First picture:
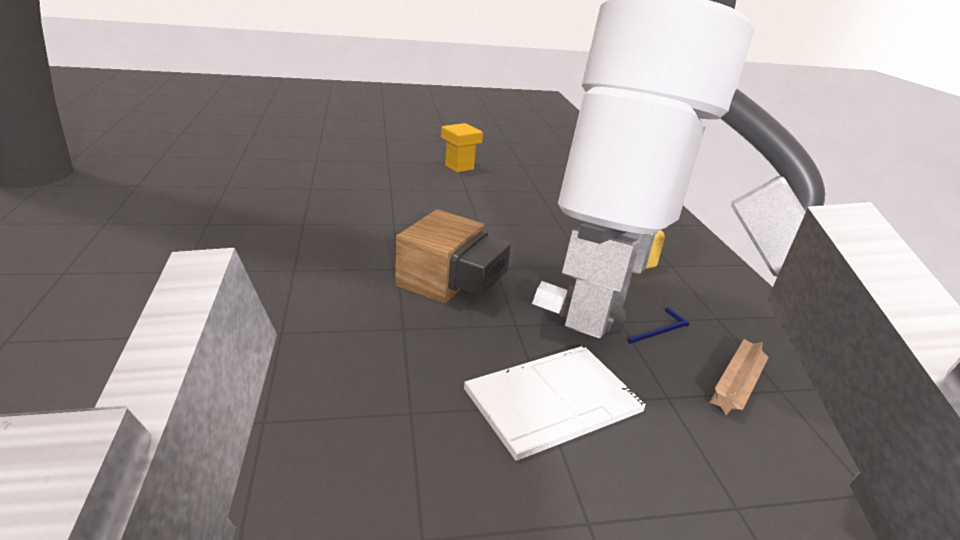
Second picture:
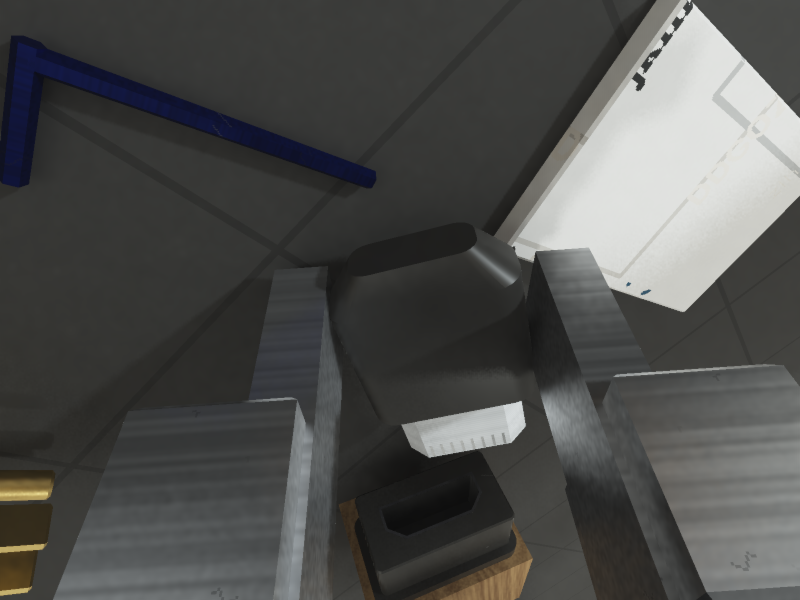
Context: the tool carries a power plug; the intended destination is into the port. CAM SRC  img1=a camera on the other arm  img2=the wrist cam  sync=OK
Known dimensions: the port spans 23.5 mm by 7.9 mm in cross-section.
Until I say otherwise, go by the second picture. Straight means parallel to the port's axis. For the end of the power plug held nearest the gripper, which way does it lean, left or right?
left
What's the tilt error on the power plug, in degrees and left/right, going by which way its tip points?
12° right
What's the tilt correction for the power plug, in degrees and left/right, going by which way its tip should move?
12° left
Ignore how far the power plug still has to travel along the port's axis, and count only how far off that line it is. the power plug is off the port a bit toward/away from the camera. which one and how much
away, 3.1 mm
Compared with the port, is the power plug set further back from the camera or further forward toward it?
Further back
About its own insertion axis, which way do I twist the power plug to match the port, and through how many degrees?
Counterclockwise, through 18 degrees.
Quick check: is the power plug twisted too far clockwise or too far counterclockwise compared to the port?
clockwise
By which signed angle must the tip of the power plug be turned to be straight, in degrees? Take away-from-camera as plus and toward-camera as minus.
+3°
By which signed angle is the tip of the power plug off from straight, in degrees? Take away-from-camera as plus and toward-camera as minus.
-3°
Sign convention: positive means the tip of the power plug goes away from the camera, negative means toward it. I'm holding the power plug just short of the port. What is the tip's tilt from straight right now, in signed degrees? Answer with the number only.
-3
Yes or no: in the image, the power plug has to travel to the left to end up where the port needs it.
Yes
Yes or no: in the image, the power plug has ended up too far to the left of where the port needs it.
No
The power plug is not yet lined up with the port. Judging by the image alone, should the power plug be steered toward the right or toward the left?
Toward the left
